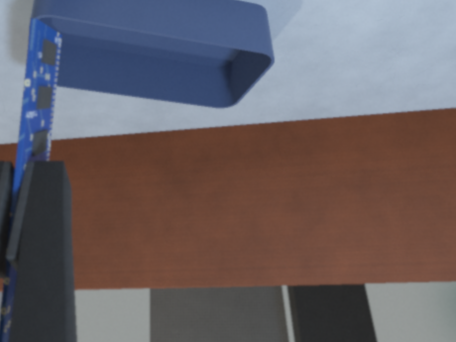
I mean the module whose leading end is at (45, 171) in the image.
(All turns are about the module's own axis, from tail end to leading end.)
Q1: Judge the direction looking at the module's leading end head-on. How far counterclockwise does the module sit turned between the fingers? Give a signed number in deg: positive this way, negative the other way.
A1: 6

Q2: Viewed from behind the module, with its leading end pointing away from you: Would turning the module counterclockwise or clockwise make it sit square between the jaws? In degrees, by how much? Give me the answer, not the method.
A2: Counterclockwise, 6°
